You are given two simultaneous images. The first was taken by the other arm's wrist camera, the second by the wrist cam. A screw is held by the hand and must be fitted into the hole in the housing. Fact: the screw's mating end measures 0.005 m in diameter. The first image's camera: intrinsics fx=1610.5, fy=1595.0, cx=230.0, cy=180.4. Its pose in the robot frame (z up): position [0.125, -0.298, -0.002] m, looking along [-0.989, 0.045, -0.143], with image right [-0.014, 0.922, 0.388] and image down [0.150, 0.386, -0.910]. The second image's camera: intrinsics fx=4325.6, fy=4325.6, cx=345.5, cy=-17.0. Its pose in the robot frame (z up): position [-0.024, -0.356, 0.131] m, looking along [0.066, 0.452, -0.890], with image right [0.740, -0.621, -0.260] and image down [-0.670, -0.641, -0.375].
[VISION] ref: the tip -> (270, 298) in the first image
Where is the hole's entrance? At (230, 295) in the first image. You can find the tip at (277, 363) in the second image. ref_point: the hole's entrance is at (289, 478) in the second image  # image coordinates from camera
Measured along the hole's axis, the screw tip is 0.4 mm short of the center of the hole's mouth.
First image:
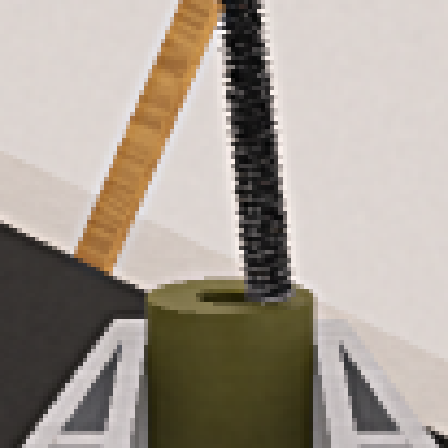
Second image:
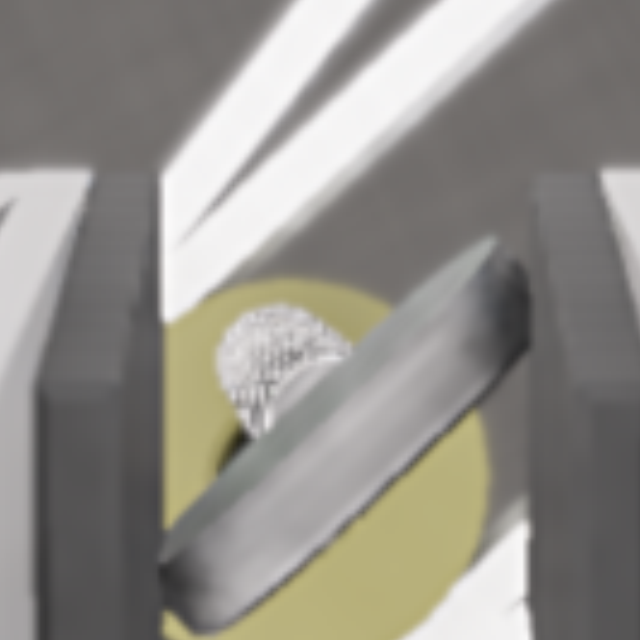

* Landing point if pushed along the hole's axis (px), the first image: (270, 302)
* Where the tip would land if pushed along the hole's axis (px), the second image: (277, 363)
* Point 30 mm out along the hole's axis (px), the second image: (279, 492)
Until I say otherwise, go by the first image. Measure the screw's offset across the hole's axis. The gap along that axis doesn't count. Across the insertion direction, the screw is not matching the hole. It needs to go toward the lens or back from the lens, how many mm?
Back from the lens, 3 mm.
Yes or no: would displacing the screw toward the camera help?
No
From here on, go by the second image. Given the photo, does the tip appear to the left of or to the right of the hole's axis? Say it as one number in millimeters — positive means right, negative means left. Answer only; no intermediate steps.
-1
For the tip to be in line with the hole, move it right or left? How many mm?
Right, 1 mm
